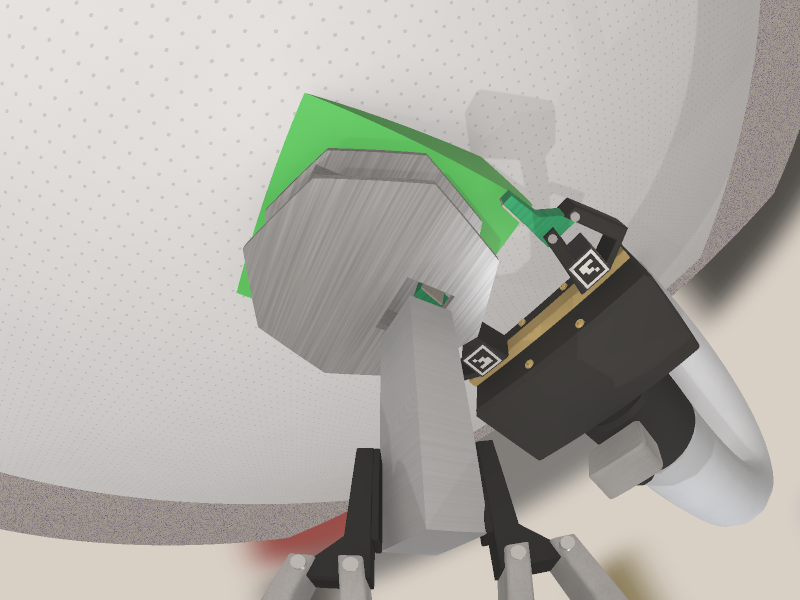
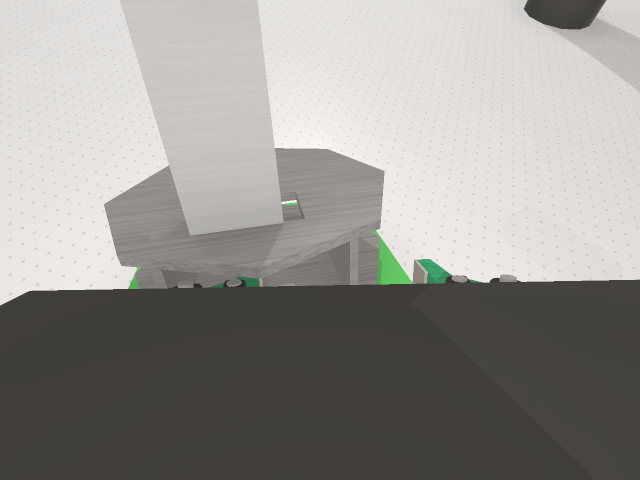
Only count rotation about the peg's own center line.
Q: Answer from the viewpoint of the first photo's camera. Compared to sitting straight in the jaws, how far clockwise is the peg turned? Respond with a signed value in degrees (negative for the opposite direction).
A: +30
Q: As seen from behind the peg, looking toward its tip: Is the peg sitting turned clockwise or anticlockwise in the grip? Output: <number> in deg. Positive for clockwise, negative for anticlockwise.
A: +30
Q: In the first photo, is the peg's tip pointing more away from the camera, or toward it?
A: away
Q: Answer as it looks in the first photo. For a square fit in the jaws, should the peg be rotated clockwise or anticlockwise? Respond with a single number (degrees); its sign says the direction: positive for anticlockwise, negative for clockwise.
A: +30
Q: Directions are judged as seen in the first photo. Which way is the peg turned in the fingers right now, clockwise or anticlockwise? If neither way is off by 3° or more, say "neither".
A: clockwise
